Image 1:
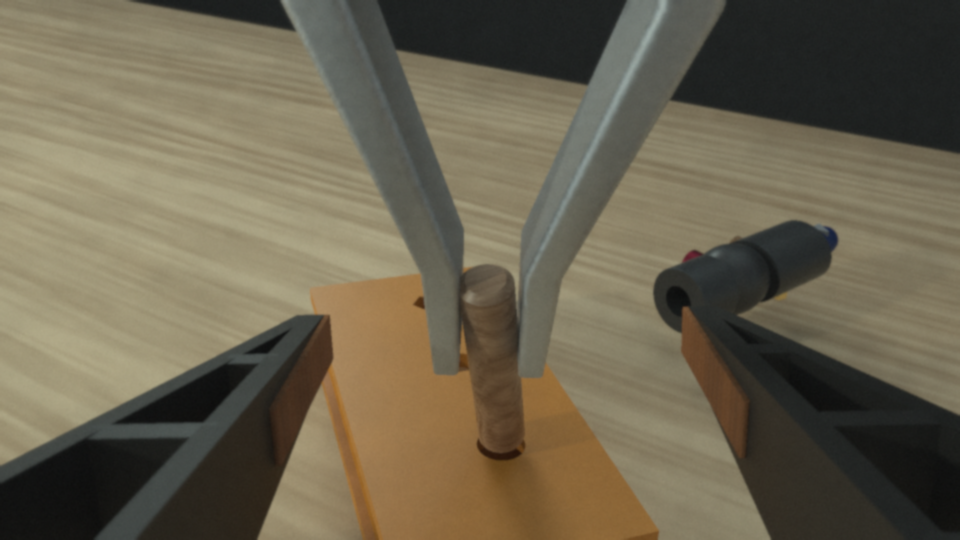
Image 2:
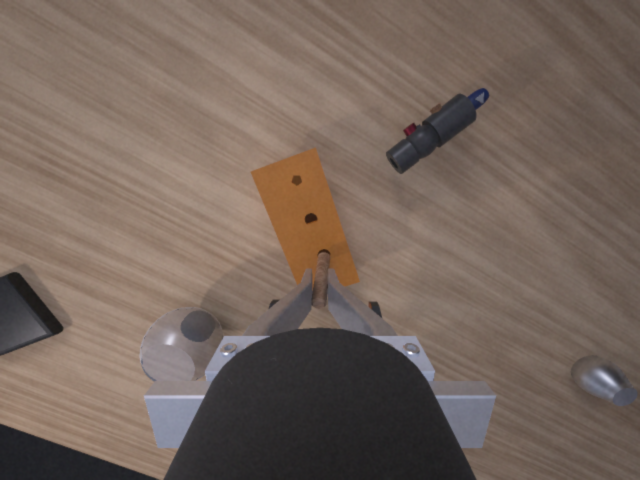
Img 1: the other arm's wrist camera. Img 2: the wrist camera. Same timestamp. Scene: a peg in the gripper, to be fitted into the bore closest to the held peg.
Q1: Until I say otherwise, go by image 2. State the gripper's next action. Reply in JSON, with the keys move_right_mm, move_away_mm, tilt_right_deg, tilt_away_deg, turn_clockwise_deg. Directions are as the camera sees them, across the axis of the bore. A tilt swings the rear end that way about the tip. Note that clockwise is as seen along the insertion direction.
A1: {"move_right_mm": -0.1, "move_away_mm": 0.0, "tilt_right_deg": 6, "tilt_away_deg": -18, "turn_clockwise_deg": 0}

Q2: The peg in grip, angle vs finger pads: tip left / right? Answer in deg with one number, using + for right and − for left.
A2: +5

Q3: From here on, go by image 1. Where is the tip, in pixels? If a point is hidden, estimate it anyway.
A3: [501, 435]

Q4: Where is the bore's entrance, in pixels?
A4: [501, 444]

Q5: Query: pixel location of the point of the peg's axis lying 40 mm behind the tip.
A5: [488, 304]

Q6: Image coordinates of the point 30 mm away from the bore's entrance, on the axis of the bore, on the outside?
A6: [506, 316]

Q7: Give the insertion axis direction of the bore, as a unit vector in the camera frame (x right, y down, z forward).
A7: [-0.02, 0.88, 0.48]

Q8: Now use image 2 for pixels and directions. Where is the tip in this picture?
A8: [324, 256]

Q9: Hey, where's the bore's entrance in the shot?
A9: [324, 255]

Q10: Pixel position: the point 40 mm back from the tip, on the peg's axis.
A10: [319, 297]

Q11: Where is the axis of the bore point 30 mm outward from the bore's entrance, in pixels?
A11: [324, 271]

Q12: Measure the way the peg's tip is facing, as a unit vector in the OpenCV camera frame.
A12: [0.09, -0.58, 0.81]

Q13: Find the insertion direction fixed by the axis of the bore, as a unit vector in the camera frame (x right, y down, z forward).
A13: [0.00, -0.29, 0.96]

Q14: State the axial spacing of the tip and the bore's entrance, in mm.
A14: 2 mm

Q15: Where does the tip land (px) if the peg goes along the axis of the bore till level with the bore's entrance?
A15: [324, 255]

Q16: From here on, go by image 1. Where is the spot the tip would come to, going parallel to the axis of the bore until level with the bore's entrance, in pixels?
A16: [501, 444]

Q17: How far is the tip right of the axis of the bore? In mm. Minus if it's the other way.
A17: 0

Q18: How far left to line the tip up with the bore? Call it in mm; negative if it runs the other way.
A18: 0
